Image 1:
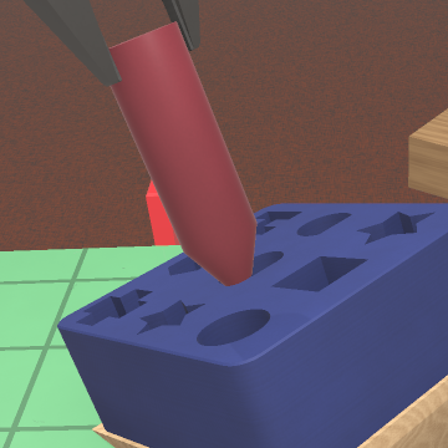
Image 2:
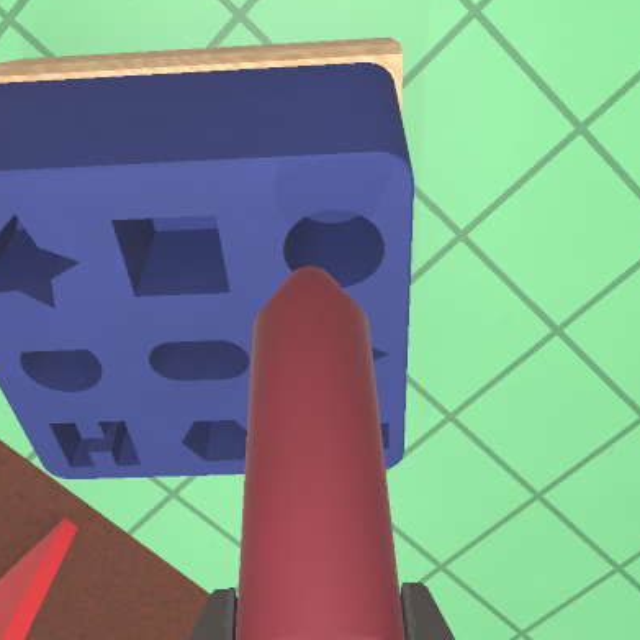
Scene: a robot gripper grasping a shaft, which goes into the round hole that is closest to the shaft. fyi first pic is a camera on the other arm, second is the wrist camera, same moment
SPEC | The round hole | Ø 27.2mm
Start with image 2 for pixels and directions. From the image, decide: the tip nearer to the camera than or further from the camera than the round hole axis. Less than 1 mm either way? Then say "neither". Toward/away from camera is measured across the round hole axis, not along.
nearer

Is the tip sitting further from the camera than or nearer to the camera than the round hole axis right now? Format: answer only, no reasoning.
nearer

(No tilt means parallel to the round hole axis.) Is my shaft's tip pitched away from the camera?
No.

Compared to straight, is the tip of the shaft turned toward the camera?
Yes

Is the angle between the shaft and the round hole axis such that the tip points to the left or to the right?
left

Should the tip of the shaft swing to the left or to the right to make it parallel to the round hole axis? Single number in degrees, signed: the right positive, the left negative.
+2
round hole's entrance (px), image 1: [233, 327]
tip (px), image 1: [237, 279]
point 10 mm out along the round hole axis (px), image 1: [223, 301]
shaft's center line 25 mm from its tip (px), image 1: [209, 211]
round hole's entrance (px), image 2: [333, 251]
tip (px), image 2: [309, 281]
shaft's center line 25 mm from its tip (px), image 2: [312, 363]
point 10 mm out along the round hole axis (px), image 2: [334, 276]
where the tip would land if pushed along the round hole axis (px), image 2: [310, 240]
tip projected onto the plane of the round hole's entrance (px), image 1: [252, 320]
